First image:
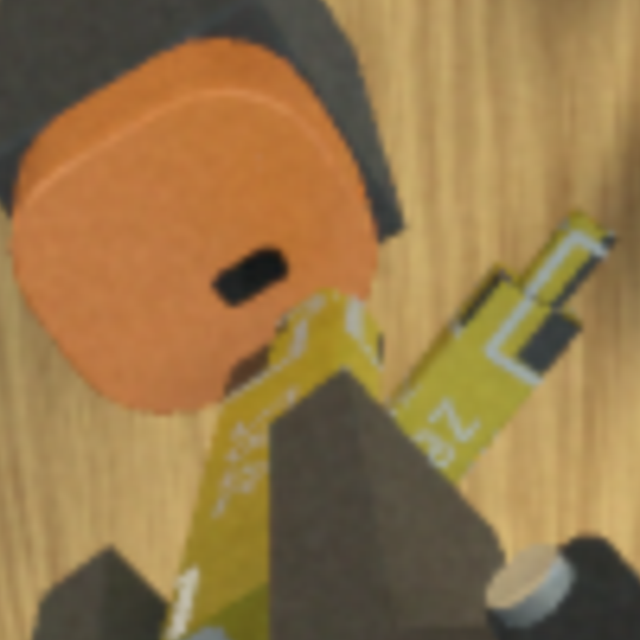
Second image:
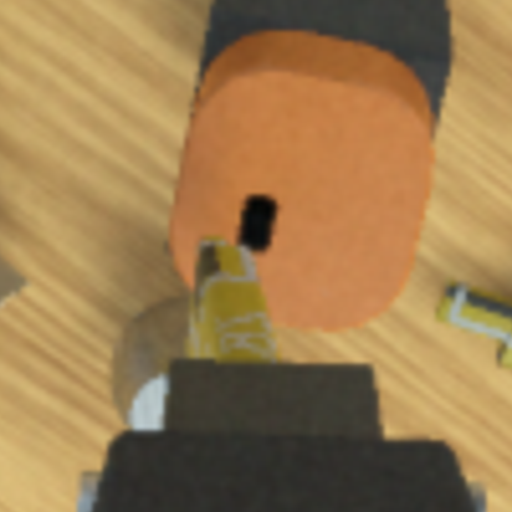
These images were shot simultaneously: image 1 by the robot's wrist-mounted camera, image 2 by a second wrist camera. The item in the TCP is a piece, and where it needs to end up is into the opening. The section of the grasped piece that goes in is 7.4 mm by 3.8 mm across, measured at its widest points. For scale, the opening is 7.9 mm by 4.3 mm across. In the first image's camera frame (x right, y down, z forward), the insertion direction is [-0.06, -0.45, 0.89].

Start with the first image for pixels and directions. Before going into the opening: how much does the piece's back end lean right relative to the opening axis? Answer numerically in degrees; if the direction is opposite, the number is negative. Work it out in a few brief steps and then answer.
Tip at (312, 315)
50 mm back along its center line: (278, 517)
If it were straight, that would be at (360, 583)
The difference has a component of 71.3 px left
At about 12.64 px/mm, that's 71.3 / 12.64 = 5.6 mm
Its back end leans asin(5.6 / 50) = 6° that way, so its tip points right
Answer: -6
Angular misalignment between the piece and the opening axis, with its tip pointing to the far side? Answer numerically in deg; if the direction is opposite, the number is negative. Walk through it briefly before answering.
If it were straight, the piece would be seen about 26° from end-on
It's seen about 19° from end-on
Its back end leans 26 - 19 = 7° to the near side, so its tip points to the far side
Answer: 7
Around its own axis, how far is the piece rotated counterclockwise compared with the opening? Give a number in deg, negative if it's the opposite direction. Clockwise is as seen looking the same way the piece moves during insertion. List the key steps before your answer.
Across its tip, its midline runs from (282, 335) to (343, 295)
Matched to the opening, that would run from (281, 333) to (345, 298)
So it's rolled about 4° counterclockwise
Answer: 4
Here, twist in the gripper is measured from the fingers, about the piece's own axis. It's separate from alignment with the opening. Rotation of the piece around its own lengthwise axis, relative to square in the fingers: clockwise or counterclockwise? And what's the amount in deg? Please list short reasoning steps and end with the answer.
Across its tip, its midline runs from (282, 335) to (343, 295)
Square in the fingers, that would run from (284, 337) to (341, 293)
So it's rolled about 4° clockwise
Answer: 4° clockwise
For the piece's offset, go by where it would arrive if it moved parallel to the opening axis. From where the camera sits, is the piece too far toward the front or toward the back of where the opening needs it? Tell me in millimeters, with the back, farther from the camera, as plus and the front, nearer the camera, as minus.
+2.7 mm
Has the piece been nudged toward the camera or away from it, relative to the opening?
Away from it
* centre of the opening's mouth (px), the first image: (251, 276)
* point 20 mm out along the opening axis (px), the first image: (262, 365)
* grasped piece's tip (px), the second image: (210, 263)
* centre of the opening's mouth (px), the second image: (257, 223)
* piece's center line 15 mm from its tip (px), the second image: (221, 312)
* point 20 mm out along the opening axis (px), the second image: (245, 290)
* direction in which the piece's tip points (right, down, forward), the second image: [-0.11, -0.42, 0.90]
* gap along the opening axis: 5.6 mm
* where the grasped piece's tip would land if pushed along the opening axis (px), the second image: (214, 245)
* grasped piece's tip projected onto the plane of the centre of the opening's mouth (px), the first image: (308, 292)
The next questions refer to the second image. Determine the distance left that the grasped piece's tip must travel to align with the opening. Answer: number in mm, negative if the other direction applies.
-4.6
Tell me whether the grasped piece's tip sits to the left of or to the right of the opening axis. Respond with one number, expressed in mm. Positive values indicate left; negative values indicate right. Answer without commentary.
4.6
